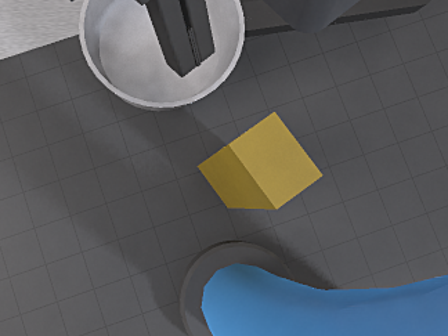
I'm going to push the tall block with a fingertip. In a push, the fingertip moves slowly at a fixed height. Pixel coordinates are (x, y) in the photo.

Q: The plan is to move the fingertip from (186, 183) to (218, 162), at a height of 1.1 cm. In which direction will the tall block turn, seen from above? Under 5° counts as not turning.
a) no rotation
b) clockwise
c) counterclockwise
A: b
